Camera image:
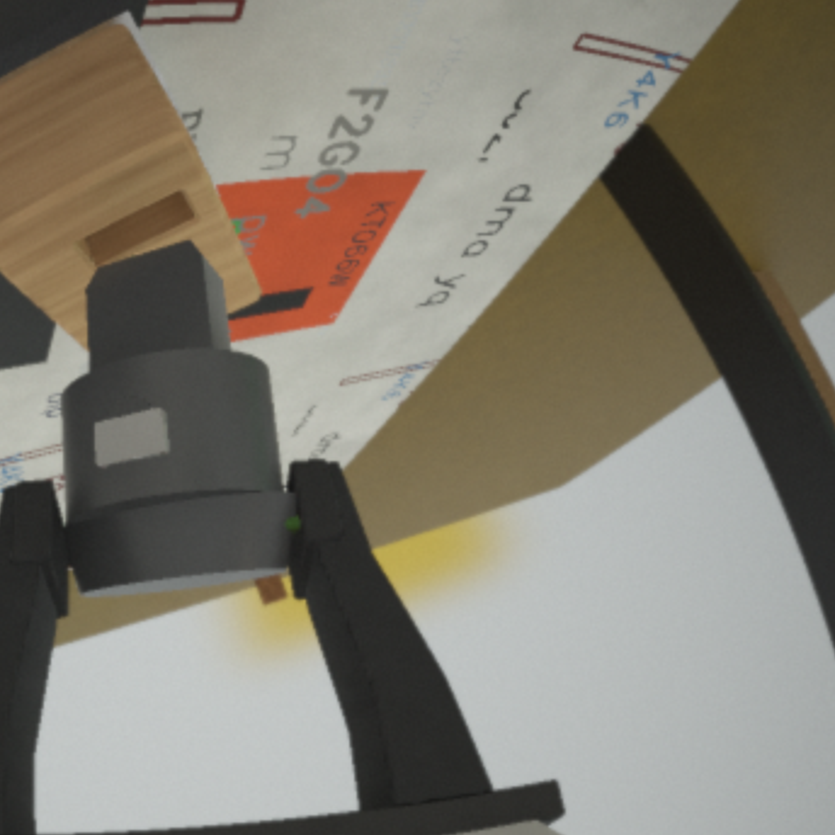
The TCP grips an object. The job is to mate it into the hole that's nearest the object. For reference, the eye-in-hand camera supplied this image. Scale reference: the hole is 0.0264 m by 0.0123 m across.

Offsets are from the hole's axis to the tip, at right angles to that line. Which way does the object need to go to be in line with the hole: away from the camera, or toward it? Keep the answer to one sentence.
It needs to go away from the camera.
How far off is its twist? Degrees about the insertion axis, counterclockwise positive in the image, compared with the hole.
+6
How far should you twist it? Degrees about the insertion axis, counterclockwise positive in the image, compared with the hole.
-6
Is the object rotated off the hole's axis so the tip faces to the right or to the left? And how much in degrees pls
Right, 15 degrees
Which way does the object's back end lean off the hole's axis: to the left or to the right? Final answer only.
Left
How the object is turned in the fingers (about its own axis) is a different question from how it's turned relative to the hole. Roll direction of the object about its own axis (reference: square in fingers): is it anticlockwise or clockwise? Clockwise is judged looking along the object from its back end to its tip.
Anticlockwise
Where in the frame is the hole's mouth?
(137, 231)
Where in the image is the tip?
(152, 263)
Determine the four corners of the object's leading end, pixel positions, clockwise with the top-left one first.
(97, 267), (190, 238), (207, 260), (118, 286)
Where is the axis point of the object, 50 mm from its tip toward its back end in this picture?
(171, 492)
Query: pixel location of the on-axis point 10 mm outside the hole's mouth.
(151, 264)
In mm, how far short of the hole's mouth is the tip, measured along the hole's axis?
15.2 mm
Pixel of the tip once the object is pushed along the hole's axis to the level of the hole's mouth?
(130, 212)
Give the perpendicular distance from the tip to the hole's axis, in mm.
7.8 mm
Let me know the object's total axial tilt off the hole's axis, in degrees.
15 degrees
